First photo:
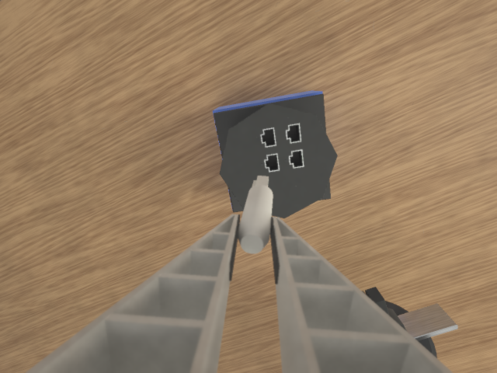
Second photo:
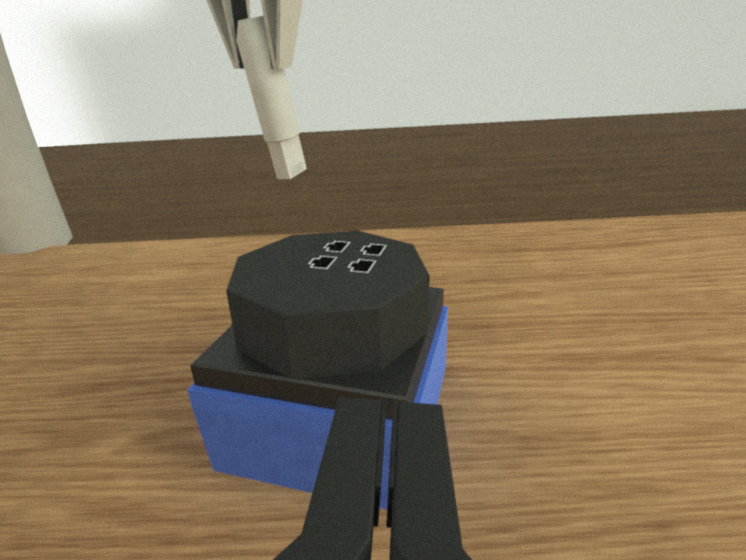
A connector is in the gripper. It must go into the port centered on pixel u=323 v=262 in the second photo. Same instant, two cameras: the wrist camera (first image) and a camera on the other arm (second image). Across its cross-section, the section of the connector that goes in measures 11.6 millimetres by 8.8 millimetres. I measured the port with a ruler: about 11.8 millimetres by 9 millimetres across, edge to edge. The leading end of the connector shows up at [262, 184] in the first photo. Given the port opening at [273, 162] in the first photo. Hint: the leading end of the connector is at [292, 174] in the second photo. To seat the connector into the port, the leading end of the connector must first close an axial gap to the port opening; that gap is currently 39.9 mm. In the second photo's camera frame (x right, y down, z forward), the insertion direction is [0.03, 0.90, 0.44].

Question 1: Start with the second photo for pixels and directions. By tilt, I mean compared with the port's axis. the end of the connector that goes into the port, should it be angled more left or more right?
left

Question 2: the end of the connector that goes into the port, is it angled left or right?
right

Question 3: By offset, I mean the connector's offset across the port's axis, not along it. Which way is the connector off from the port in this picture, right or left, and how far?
Left, 10 mm

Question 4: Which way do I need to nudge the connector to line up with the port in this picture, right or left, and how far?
Right, 10 mm

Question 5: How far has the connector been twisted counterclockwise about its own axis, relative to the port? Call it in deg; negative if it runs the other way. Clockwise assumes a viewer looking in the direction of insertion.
-13
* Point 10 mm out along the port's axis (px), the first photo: [274, 165]
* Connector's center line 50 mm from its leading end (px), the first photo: [253, 234]
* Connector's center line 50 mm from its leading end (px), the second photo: [257, 39]
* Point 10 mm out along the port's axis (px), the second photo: [322, 241]
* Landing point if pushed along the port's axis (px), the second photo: [301, 263]
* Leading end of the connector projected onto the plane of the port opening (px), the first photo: [261, 169]

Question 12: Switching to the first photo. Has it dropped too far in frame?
Yes

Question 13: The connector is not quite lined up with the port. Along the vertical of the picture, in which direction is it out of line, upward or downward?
Downward
